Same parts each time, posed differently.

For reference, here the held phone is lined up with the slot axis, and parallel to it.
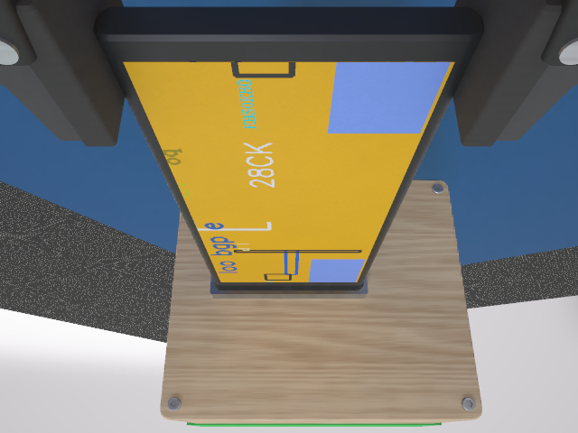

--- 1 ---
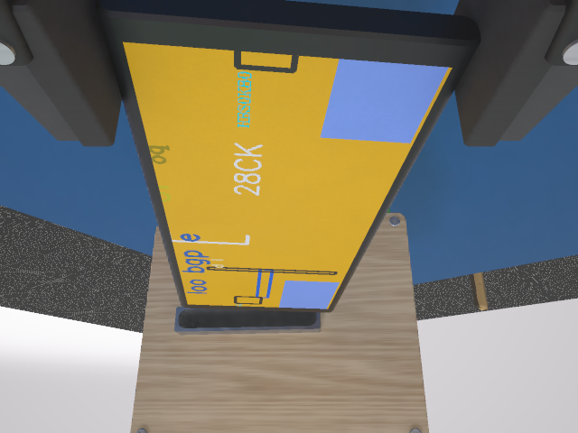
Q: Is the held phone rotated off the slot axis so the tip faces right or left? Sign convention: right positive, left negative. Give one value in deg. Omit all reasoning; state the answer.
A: -11
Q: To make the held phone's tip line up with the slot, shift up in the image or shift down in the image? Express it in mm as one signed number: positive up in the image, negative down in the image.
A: 0
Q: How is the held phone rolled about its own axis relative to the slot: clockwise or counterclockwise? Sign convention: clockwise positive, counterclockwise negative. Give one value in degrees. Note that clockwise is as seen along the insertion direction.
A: 0
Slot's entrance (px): (246, 317)
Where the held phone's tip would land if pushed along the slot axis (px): (267, 316)
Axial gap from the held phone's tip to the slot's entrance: 24 mm

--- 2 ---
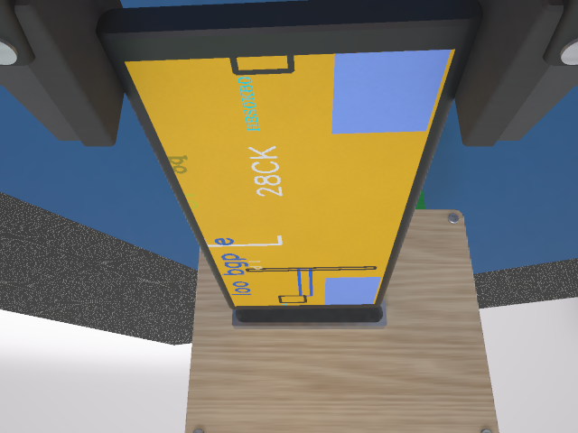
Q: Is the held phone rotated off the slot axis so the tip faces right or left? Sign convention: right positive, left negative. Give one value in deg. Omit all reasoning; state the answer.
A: +3
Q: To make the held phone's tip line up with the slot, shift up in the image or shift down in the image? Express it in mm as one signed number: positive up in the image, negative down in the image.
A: -1
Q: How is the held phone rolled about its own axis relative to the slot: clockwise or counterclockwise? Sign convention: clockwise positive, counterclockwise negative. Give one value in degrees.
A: 0
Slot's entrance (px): (309, 312)
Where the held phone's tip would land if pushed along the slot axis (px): (303, 309)
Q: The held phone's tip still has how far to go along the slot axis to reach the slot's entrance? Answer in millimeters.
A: Unclear from nearly end-on: about 5 to 26 mm. A side view would help.

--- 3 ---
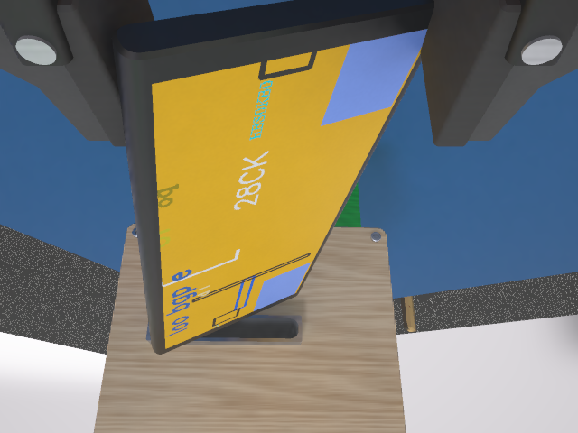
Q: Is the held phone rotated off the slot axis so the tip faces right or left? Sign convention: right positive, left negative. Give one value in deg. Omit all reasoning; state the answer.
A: -8
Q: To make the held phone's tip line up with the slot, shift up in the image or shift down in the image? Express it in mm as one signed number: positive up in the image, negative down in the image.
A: 0
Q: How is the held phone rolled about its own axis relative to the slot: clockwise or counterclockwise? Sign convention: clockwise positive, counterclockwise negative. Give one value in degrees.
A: -27
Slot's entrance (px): (225, 327)
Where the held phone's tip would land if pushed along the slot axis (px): (232, 328)
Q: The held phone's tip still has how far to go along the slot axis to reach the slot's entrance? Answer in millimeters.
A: Unclear from nearly end-on: about 10 to 32 mm. A side view would help.

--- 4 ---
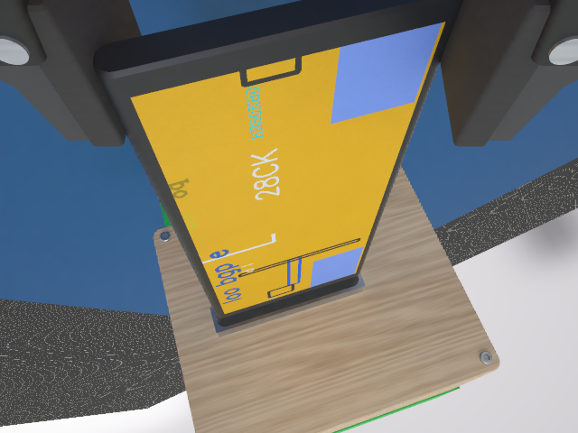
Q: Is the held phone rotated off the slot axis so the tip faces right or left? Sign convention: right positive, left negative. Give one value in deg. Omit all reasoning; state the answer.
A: 0
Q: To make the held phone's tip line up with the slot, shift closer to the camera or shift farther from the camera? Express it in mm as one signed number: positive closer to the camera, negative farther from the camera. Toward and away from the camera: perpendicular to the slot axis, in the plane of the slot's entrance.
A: 0
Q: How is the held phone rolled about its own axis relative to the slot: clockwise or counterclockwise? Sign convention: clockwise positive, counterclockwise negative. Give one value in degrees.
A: 0
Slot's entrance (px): (288, 296)
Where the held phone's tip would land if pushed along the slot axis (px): (288, 295)
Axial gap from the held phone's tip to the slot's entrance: 9 mm

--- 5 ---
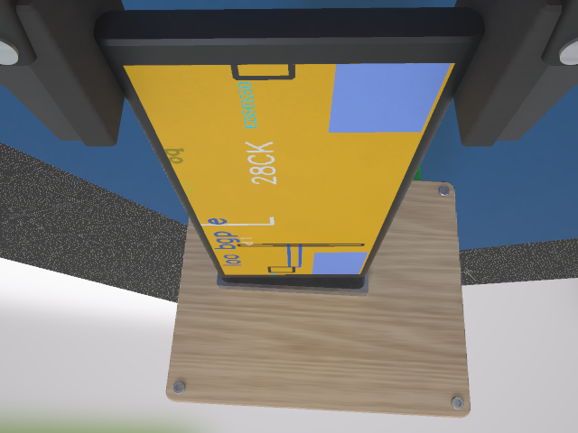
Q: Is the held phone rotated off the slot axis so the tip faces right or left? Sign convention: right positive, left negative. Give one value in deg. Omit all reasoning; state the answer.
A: 0
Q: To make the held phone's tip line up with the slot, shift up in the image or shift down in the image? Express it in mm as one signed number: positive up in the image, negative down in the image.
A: 0
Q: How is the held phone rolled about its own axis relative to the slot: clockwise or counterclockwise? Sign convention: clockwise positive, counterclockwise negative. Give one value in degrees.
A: -3
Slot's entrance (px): (292, 276)
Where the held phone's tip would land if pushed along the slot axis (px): (292, 275)
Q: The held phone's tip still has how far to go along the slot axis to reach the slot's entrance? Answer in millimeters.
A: Unclear from nearly end-on: about 2 to 23 mm. A side view would help.

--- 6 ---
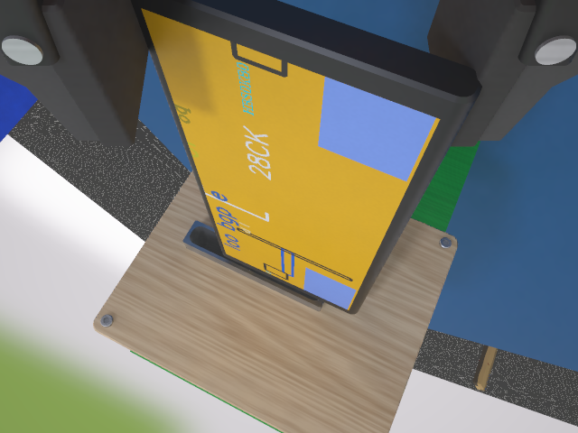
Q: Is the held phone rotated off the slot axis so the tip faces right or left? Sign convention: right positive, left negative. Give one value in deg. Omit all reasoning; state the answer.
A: 0
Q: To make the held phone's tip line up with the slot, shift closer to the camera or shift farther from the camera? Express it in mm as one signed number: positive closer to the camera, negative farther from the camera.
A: -9
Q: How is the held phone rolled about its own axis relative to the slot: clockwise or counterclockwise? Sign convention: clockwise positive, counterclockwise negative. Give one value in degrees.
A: -1
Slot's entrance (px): (255, 262)
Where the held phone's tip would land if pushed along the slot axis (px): (289, 279)
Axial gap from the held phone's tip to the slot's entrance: 3 mm

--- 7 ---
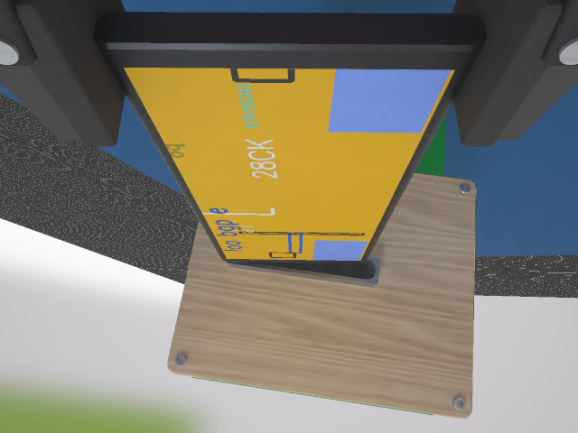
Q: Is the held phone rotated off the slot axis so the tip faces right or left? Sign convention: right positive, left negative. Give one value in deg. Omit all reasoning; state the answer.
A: 0
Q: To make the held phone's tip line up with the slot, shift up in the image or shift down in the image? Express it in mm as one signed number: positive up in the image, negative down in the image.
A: -1
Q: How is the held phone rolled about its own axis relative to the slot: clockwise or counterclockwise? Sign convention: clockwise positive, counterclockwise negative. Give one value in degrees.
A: -7
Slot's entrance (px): (303, 260)
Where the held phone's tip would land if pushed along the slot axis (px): (293, 258)
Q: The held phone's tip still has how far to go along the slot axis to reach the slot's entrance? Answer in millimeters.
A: Unclear from nearly end-on: about 0 to 19 mm. A side view would help.
